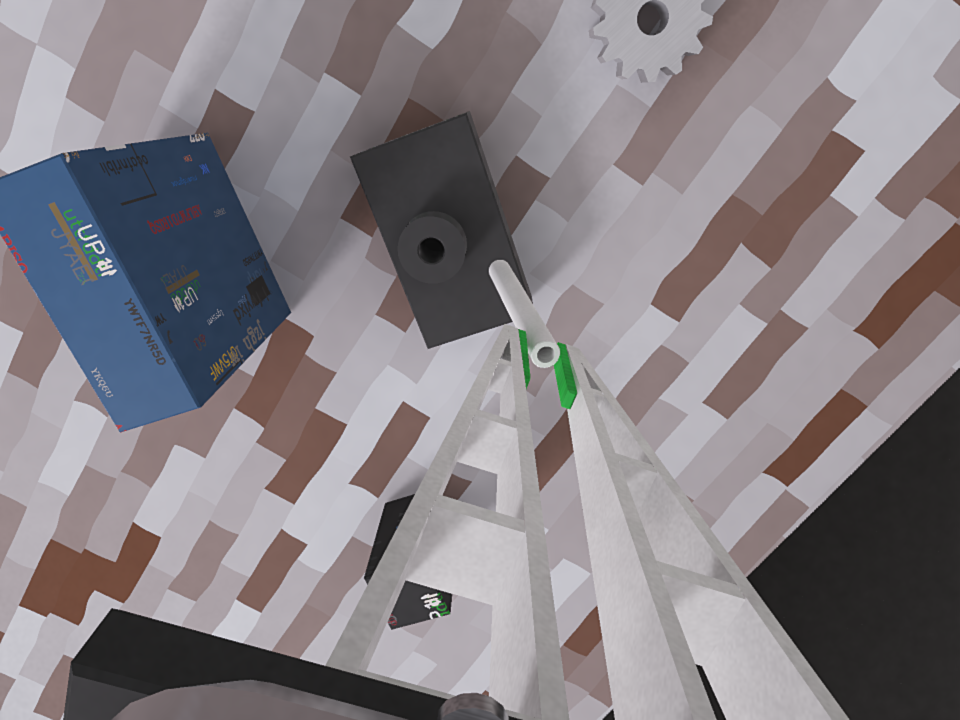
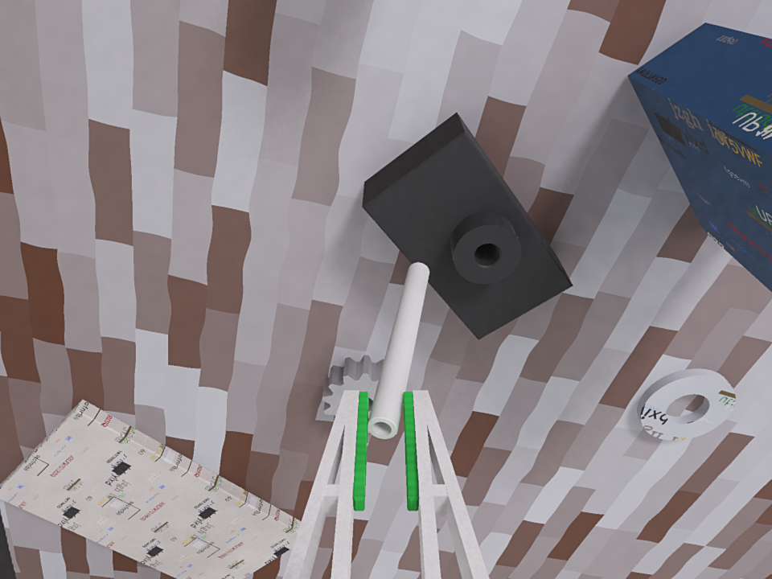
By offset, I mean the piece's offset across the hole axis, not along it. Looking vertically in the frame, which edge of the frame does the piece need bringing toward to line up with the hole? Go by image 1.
The top edge
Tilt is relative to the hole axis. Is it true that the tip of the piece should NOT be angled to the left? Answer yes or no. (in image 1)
yes
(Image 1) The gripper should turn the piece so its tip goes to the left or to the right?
So the tip goes to the right.
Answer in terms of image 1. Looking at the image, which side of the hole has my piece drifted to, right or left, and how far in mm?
Right, 23 mm
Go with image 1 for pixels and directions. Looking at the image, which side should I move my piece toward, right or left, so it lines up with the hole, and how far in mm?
Left, 23 mm
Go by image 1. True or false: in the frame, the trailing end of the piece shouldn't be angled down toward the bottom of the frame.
True
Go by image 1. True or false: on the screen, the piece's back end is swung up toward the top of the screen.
False
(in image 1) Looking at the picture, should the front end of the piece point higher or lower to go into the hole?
lower
